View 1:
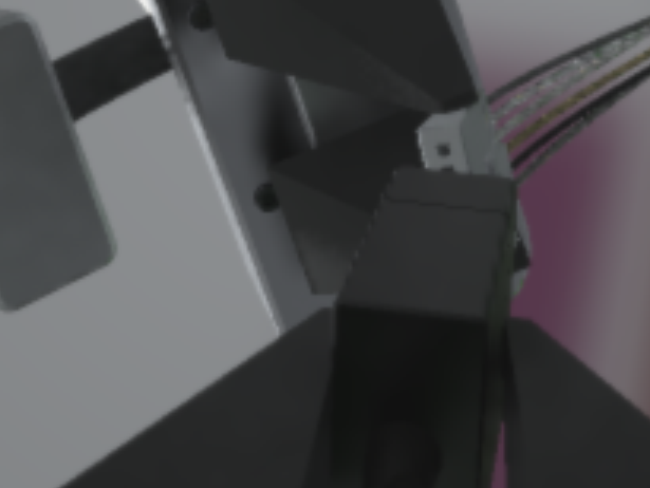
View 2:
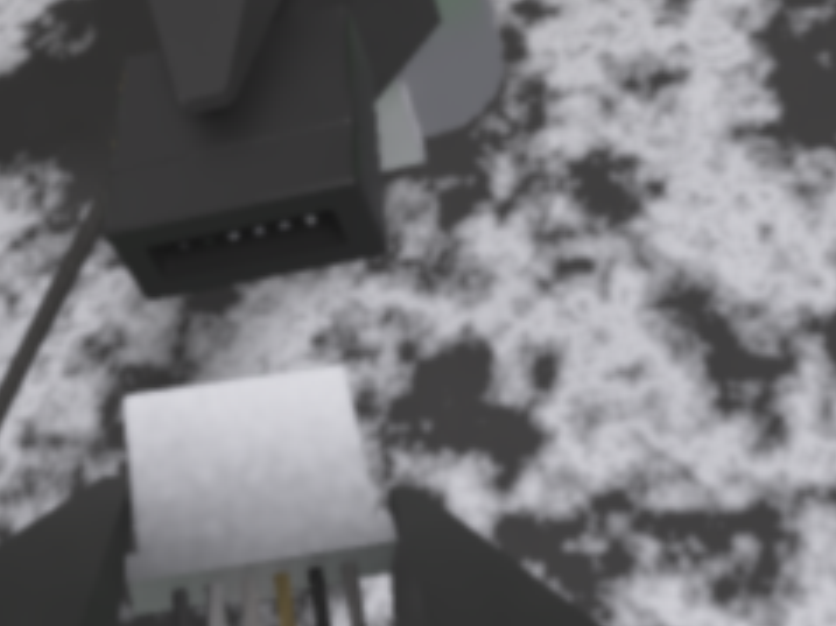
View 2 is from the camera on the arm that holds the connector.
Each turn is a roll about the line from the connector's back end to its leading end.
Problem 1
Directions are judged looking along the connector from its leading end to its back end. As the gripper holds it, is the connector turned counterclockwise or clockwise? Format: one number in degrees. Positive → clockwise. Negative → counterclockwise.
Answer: 2.5
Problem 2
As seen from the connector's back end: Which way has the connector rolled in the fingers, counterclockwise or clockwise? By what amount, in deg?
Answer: counterclockwise, 2.5 deg
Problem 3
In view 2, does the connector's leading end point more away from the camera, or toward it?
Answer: away
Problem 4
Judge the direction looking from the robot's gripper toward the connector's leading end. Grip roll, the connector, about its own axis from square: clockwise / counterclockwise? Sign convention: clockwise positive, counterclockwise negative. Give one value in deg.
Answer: -2.5
